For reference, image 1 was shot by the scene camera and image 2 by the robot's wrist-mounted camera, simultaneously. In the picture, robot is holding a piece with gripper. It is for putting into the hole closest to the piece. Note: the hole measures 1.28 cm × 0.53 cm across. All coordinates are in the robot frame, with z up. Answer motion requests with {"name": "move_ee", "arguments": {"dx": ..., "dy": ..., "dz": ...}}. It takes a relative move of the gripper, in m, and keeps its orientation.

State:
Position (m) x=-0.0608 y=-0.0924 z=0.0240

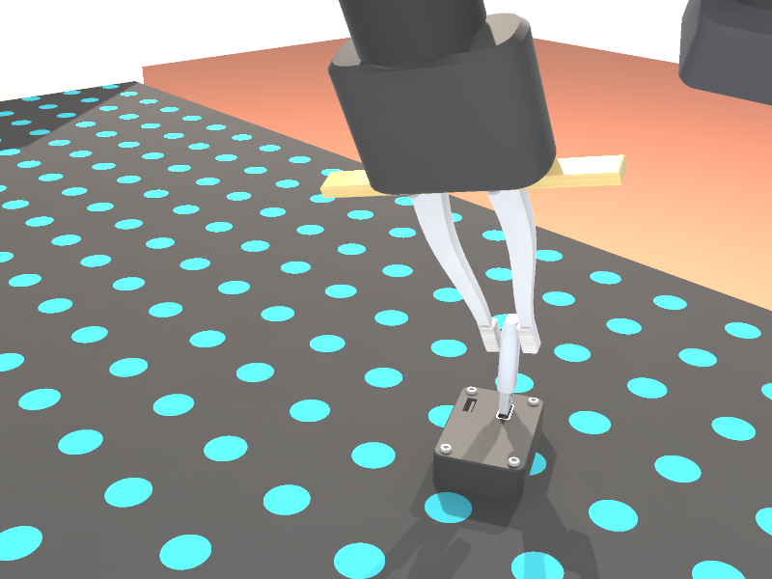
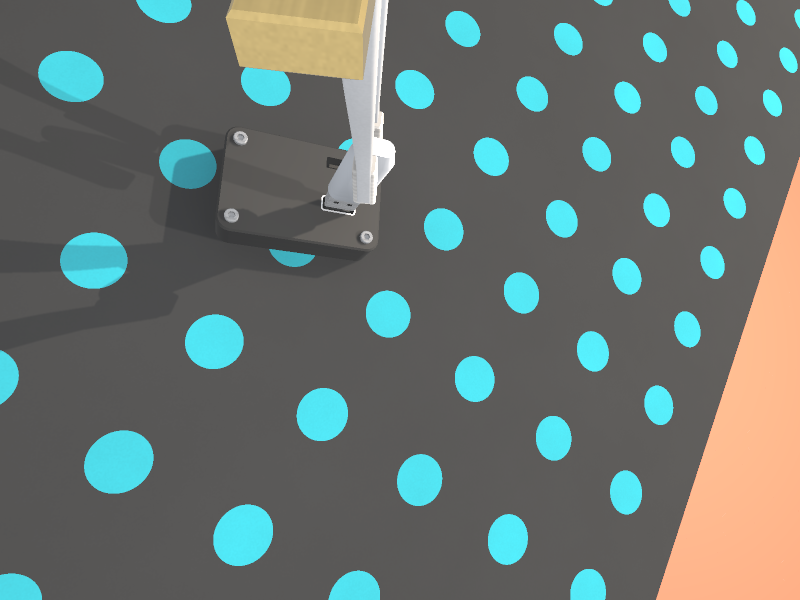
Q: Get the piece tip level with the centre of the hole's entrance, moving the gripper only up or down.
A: {"name": "move_ee", "arguments": {"dx": 0.0000, "dy": 0.0000, "dz": -0.0020}}
